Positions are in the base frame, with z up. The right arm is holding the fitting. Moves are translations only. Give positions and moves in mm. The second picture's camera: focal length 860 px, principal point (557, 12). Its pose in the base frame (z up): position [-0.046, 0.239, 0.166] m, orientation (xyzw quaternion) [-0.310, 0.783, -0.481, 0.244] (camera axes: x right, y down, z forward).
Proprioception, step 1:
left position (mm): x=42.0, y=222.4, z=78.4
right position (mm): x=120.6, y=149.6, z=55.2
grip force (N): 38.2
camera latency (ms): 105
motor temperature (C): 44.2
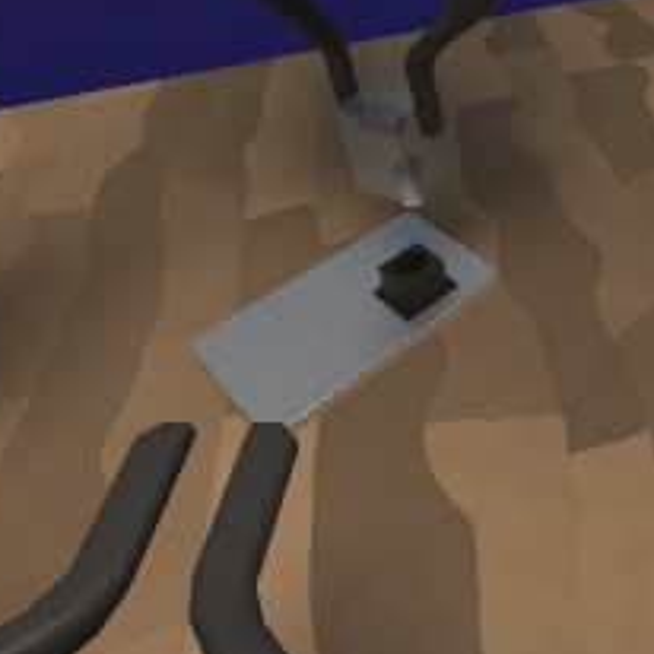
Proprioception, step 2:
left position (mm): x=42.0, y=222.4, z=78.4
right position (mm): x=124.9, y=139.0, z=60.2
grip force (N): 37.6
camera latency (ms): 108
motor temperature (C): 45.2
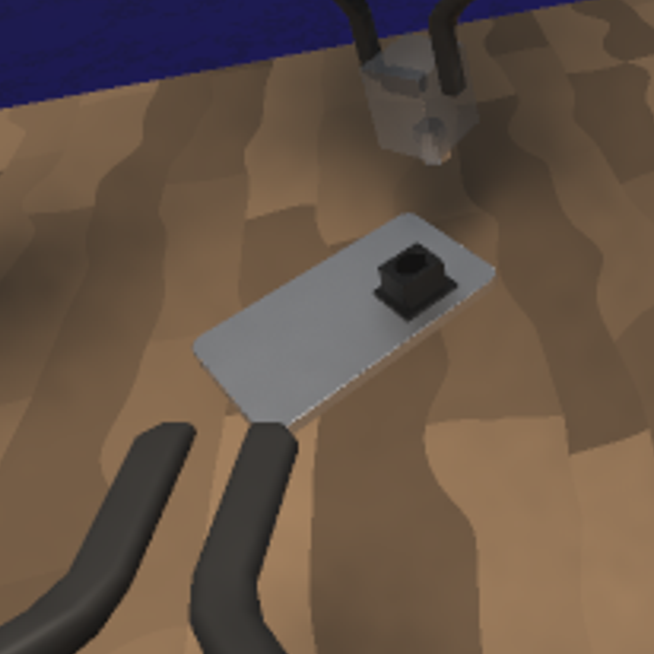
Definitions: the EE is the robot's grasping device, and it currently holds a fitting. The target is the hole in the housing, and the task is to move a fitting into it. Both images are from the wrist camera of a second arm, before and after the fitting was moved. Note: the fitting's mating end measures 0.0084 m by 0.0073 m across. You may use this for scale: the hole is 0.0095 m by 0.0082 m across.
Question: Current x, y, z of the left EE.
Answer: x=42.0, y=222.4, z=78.4
